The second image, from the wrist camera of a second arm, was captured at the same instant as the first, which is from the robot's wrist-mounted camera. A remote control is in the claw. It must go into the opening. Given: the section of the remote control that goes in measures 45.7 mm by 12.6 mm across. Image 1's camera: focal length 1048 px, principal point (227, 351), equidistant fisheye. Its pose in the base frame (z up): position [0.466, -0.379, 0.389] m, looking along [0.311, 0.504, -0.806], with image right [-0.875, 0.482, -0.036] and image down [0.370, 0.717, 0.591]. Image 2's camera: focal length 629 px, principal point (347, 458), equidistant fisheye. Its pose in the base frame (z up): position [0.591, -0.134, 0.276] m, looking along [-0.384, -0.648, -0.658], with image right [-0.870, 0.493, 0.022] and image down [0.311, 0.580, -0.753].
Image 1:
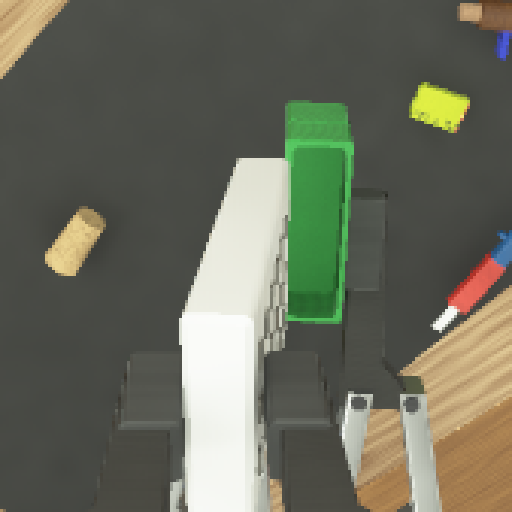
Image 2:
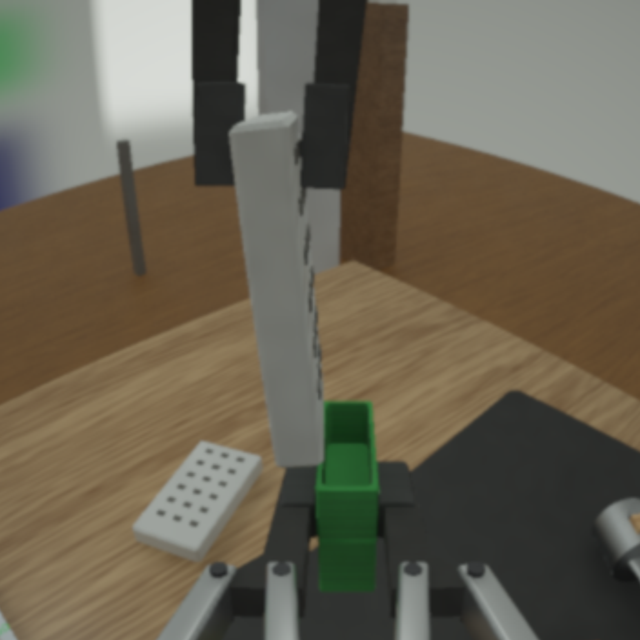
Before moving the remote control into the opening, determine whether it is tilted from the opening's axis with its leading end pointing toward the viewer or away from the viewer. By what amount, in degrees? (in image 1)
1° toward
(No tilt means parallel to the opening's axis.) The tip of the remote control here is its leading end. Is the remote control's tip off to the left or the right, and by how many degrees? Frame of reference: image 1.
The right, 4°
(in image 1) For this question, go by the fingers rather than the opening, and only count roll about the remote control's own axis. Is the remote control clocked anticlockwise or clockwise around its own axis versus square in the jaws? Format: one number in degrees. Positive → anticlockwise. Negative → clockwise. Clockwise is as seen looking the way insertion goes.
0
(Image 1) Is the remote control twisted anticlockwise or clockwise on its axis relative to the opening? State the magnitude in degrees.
2° anticlockwise
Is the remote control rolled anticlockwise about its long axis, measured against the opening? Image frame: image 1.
Yes
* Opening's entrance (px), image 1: (315, 235)
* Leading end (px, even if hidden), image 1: (263, 242)
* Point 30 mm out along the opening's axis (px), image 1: (318, 284)
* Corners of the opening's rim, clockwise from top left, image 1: (292, 145), (348, 148), (336, 319), (284, 316)
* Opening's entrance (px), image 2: (347, 439)
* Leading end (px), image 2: (302, 424)
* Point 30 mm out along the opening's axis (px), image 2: (347, 345)
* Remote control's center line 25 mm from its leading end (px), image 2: (292, 345)
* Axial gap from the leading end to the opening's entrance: 5.5 mm
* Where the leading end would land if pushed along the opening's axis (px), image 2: (302, 440)
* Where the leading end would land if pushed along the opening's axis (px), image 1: (263, 234)
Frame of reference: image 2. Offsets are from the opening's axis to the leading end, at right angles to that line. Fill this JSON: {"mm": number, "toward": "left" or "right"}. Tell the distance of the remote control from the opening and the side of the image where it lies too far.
{"mm": 13.1, "toward": "left"}
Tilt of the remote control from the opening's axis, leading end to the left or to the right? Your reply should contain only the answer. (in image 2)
Right
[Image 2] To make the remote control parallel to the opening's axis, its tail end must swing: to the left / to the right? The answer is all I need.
Right
